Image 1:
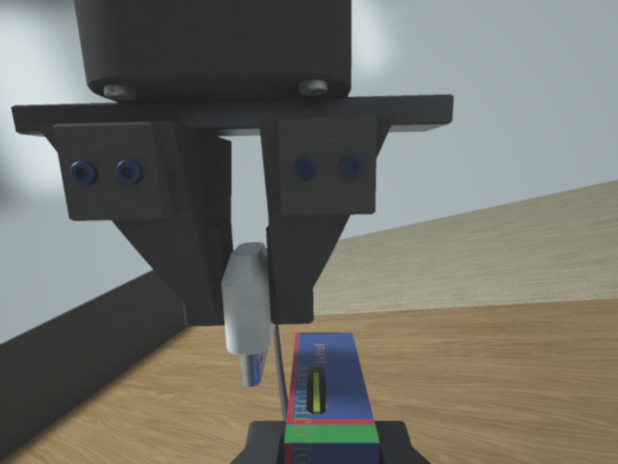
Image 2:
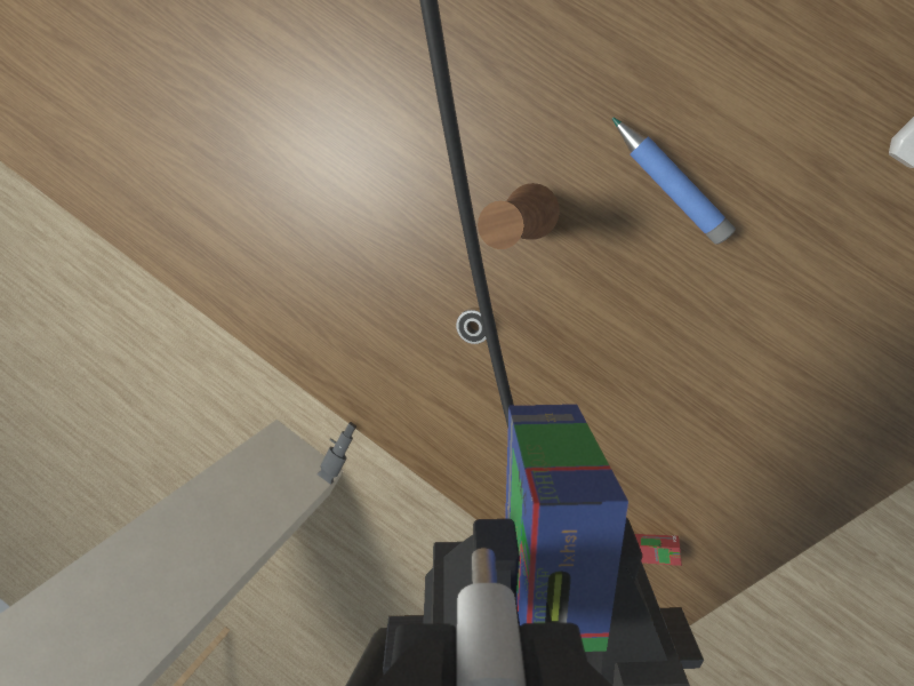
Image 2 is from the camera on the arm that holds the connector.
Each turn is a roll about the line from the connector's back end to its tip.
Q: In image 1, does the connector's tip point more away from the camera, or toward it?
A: Away
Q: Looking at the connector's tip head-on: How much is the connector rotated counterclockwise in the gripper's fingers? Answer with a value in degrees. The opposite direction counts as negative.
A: 0
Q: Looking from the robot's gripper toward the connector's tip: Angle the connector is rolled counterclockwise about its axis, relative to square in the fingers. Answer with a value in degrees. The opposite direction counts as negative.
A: 0
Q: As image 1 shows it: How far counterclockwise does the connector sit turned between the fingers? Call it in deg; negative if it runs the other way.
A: 0
